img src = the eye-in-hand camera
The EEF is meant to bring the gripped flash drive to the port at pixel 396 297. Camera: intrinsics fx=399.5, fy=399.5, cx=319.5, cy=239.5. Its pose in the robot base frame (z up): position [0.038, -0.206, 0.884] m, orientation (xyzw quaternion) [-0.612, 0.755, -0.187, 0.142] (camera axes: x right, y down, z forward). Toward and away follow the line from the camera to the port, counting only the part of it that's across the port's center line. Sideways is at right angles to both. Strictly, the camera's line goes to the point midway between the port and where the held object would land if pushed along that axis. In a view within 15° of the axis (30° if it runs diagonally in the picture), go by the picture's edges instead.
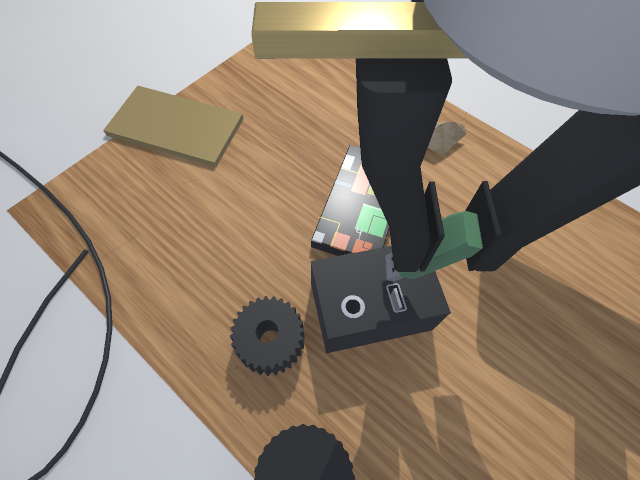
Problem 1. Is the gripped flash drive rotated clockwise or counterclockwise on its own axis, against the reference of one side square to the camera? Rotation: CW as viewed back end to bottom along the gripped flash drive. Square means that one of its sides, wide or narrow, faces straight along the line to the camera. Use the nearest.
clockwise
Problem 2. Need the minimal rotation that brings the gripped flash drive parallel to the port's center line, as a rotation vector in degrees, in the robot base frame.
[-24, 10, 0]
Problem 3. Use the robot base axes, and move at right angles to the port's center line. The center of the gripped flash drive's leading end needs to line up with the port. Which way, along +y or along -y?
-y
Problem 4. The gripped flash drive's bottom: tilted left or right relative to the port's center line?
left
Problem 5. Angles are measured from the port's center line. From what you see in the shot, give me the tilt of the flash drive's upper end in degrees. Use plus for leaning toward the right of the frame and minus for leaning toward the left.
24°
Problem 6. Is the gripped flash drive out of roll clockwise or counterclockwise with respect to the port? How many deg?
clockwise, 12°
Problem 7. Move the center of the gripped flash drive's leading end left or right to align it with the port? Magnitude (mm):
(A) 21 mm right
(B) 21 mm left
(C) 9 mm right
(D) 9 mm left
C
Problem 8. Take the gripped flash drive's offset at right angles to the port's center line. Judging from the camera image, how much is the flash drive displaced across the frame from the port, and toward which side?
9 mm toward the left
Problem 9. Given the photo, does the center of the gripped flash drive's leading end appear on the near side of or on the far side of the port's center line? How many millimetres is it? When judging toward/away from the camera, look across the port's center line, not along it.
far side, 8 mm
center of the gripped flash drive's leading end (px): (389,268)
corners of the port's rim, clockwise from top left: (387,286), (397,284), (405,309), (395,311)
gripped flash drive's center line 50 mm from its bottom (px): (471,230)
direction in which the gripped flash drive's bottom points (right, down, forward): [-0.44, 0.33, 0.84]
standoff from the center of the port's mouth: 9 mm
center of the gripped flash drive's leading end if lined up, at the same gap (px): (400,291)
